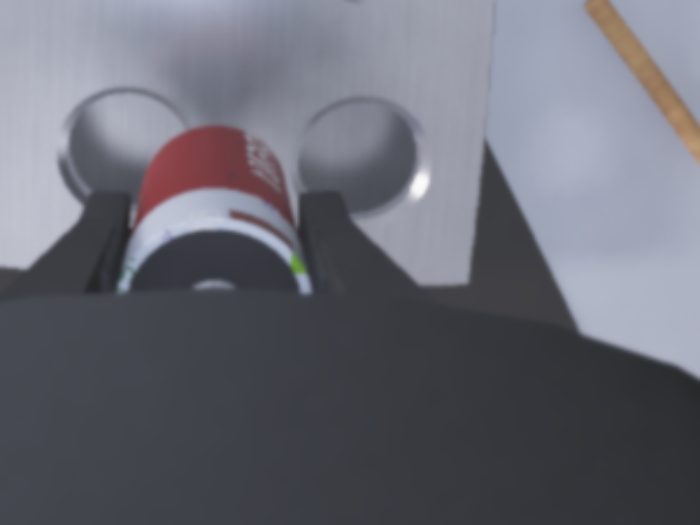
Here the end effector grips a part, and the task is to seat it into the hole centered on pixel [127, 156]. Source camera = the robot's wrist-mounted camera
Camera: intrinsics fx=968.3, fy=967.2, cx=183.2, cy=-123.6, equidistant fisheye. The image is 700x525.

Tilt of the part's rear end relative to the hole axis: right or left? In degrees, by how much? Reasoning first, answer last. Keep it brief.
Tip at [214, 193]
30 mm back along its center line: [214, 254]
If it were straight, that would be at [213, 255]
The difference has a component of 1.0 px right
At about 6.61 px/mm, that's 1.0 / 6.61 = 0.2 mm
Its rear end leans asin(0.2 / 30) = 0° that way
So: 0°
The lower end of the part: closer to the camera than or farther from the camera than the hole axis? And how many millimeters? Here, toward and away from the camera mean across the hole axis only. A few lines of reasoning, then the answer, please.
Tip at [214, 193], hole at [127, 156]
Gap along the axis ≈ 42.8 mm
Pushed straight in, it lands at [216, 132]
Its miss has a component of 39.4 px closer to the camera
Scale that way ≈ 4.23 px/mm
Offset = 39.4 / 4.23 = 9.3 mm
So: closer, 9.3 mm
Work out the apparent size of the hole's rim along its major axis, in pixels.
126 px
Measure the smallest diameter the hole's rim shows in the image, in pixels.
118 px
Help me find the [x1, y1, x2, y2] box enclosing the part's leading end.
[143, 124, 286, 258]
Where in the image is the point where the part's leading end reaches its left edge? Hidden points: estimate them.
[144, 180]
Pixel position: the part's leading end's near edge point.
[228, 125]
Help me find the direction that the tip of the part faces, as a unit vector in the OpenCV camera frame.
[0.03, 0.01, 1.00]
